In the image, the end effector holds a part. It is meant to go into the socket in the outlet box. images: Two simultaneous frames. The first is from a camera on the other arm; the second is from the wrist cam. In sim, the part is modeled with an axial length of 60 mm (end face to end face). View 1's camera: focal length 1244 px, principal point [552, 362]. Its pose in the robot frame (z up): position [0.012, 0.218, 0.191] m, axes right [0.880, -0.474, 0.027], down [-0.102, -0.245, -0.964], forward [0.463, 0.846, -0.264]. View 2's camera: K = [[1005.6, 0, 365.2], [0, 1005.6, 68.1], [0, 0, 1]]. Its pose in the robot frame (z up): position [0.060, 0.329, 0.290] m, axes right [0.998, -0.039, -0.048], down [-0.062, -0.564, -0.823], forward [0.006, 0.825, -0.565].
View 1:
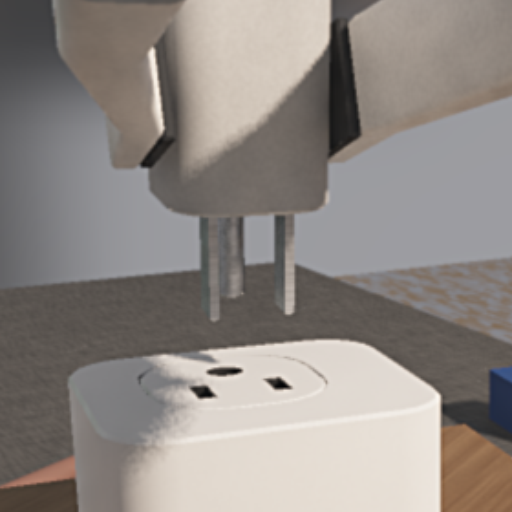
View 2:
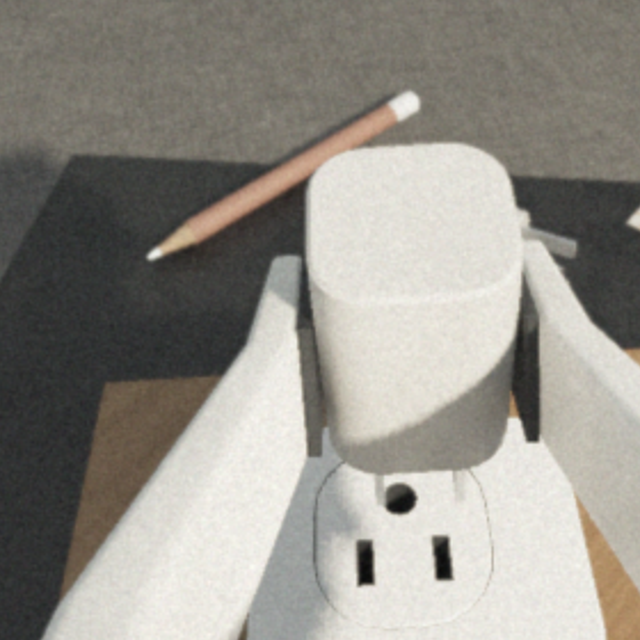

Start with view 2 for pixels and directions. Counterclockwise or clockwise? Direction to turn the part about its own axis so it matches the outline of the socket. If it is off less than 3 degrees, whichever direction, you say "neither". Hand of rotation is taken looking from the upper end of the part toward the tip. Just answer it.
neither

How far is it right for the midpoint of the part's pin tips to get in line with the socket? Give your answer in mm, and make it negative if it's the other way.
-3

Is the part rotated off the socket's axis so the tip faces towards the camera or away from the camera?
Away

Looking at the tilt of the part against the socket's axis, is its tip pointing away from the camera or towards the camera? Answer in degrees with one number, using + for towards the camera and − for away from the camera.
-5.3

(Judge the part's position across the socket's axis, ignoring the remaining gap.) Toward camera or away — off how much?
6 mm away from the camera.
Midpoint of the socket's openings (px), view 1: [233, 379]
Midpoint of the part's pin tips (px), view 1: [240, 303]
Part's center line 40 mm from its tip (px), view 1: [236, 70]
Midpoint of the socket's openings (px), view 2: [401, 530]
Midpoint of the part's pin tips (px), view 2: [416, 456]
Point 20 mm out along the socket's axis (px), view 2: [398, 459]
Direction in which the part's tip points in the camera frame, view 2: [0.04, 0.77, 0.64]
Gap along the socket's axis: 12 mm
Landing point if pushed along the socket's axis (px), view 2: [417, 498]
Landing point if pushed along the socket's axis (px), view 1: [242, 369]
